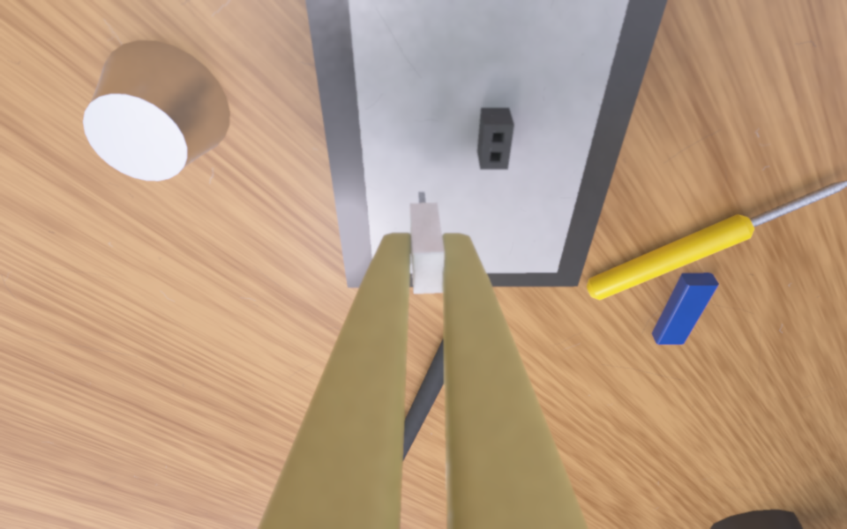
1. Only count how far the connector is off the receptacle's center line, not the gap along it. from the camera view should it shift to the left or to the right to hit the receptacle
to the right
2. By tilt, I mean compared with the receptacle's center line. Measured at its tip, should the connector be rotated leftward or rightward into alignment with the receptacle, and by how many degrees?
Rightward, 3°
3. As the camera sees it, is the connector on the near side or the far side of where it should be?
the far side
